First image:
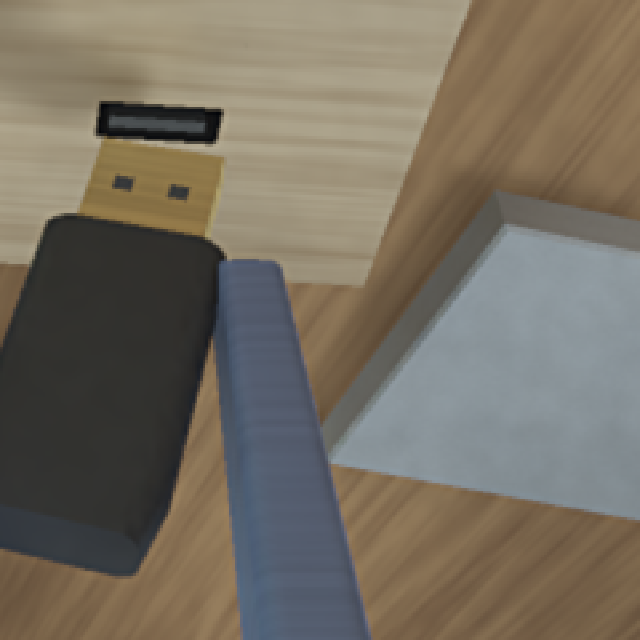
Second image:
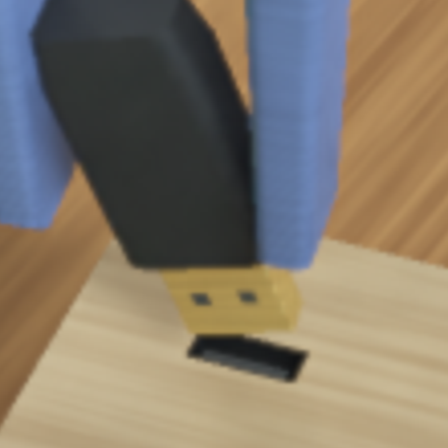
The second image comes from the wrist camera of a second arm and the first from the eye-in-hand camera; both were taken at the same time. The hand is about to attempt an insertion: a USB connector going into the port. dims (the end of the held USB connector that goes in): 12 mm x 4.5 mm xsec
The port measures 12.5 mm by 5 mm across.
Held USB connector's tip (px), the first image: (163, 161)
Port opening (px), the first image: (158, 123)
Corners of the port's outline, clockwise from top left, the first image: (99, 100), (225, 108), (216, 145), (93, 137)
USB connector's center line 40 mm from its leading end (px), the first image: (56, 514)
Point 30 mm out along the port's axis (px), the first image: (173, 359)
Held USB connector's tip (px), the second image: (247, 319)
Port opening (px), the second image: (247, 354)
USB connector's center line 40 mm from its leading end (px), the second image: (113, 30)
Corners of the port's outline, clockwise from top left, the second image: (201, 324), (310, 351), (294, 384), (184, 356)
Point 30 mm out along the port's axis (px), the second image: (231, 146)
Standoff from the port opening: 5.5 mm
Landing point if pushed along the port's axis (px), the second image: (249, 354)
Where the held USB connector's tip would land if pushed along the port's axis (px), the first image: (160, 123)

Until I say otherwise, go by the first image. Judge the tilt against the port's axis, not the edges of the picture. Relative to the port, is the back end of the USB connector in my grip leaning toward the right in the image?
No

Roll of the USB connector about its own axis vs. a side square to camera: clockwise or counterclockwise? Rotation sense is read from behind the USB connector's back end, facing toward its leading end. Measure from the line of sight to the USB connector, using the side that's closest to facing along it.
Counterclockwise

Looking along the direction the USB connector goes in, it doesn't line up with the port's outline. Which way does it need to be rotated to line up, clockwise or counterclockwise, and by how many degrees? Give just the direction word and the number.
clockwise 7

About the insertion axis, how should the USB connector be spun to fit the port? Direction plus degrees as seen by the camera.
CW 7°

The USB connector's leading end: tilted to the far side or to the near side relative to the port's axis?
Near side

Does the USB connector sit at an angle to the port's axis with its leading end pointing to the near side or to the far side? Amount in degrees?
Near side, 2 degrees
